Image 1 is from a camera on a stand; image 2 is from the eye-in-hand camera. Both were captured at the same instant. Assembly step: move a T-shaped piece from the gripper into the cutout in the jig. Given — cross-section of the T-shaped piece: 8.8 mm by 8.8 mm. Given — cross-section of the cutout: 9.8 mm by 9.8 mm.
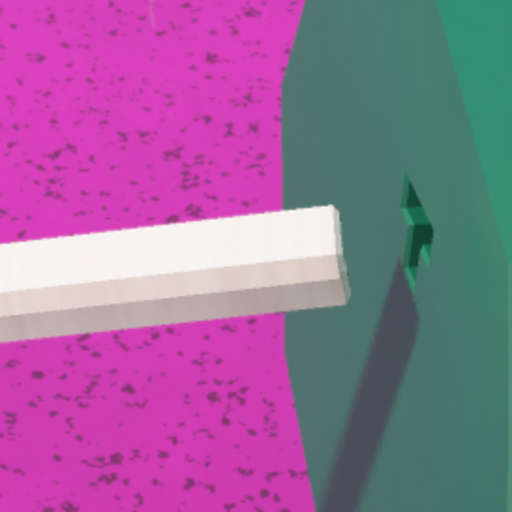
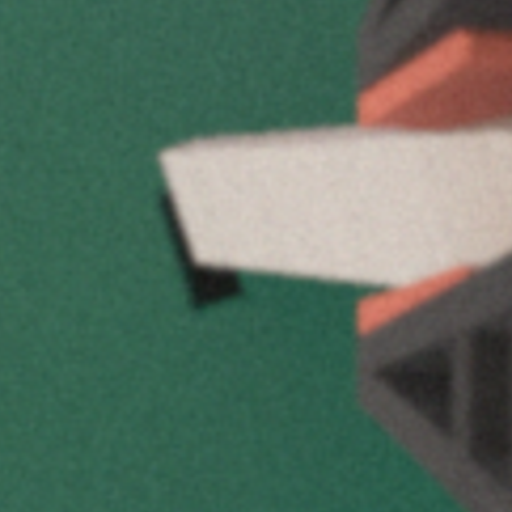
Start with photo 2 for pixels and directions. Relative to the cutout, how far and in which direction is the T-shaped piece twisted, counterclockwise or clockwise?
It's twisted 3° counterclockwise.
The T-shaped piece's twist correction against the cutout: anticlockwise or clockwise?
The twist correction is clockwise.
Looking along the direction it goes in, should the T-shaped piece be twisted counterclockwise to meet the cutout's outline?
No.
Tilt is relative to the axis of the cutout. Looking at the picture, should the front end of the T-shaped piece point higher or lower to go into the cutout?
lower
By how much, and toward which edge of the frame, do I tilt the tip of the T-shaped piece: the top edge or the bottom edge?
7° toward the bottom edge
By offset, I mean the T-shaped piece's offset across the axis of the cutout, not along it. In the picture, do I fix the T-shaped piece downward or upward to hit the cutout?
Fix it downward in the picture.
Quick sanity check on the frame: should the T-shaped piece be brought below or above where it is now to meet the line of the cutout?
Below
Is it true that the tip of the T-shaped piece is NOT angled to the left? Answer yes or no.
no
